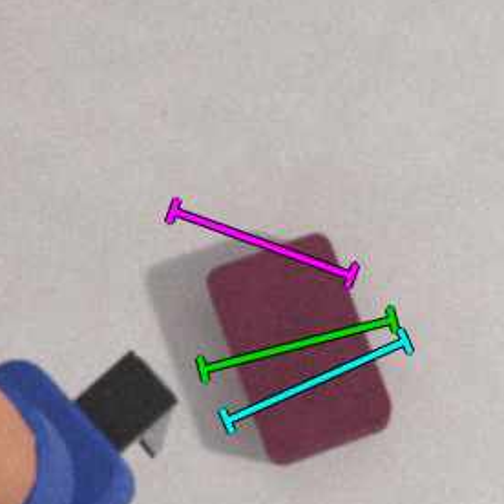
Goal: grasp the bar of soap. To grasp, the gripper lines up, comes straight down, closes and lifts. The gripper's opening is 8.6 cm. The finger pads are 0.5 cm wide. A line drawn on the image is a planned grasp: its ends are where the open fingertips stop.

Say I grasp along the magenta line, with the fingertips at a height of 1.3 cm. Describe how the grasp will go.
A finger catches its edge, and pushes it aside.
